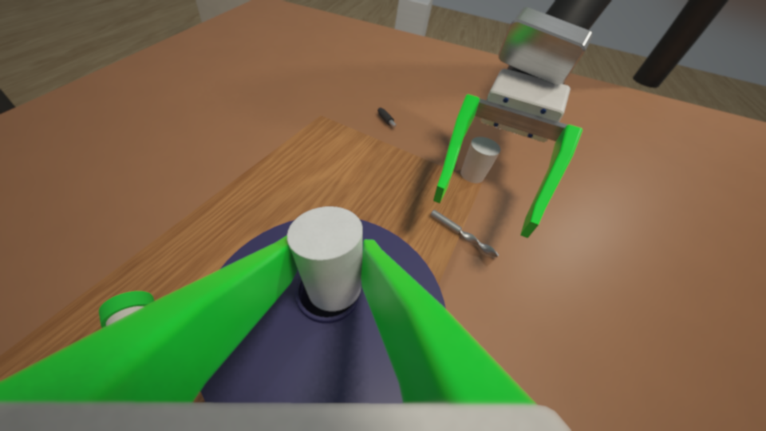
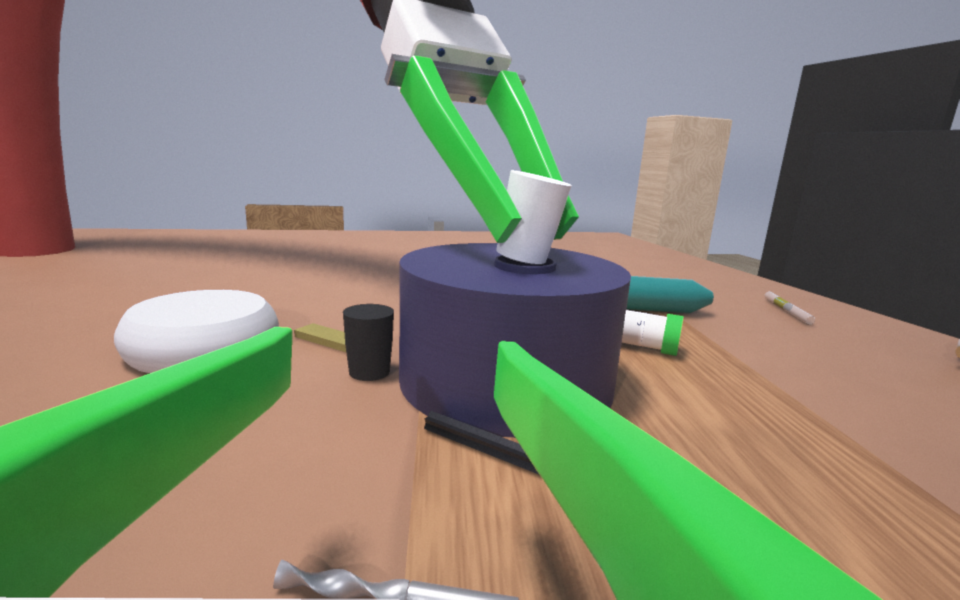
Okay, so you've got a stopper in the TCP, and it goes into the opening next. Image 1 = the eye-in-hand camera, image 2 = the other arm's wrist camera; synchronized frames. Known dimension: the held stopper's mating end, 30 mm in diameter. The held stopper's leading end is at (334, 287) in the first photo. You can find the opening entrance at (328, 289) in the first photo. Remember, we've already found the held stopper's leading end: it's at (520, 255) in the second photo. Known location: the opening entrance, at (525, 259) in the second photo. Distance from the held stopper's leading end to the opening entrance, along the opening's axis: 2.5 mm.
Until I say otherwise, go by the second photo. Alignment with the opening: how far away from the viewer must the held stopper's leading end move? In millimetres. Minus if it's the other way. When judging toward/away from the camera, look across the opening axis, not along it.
2.1
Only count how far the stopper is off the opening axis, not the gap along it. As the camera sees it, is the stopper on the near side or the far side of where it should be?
the near side
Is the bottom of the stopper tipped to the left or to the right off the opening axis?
Left
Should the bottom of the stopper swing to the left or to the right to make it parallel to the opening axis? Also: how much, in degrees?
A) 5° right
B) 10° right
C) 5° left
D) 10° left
B
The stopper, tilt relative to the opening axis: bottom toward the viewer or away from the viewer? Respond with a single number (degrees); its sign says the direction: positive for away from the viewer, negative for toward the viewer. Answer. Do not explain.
1
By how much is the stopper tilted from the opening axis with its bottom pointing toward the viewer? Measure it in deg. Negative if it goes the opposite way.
-1
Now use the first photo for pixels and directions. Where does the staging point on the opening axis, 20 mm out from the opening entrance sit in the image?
(328, 269)
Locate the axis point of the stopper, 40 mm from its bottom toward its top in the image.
(325, 233)
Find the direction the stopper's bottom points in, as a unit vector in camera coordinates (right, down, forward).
[-0.01, 0.74, 0.67]
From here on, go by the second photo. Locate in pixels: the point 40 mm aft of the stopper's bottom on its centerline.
(540, 181)
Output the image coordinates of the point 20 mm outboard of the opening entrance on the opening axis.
(528, 222)
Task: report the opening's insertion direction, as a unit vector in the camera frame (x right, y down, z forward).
[-0.05, 0.96, 0.29]
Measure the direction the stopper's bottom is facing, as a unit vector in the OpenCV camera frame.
[-0.22, 0.92, 0.31]
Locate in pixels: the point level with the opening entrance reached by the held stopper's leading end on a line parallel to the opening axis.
(520, 260)
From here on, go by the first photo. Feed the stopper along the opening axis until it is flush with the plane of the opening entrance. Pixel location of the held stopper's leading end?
(334, 289)
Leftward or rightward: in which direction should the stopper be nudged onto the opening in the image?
Leftward
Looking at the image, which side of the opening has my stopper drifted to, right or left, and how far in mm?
Right, 3.4 mm
